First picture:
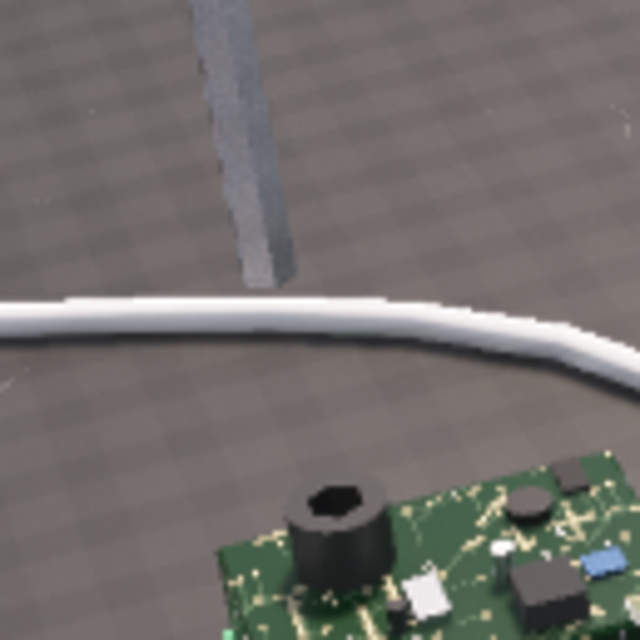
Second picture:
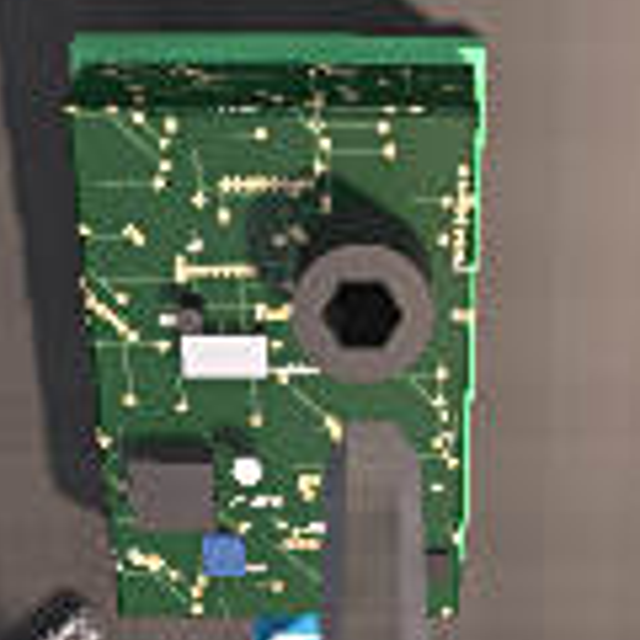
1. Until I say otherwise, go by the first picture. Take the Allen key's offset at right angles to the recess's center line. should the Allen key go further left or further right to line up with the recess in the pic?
further right

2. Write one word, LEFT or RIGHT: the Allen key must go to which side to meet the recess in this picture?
RIGHT

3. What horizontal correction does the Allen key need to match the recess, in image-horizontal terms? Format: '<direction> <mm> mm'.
right 3.9 mm
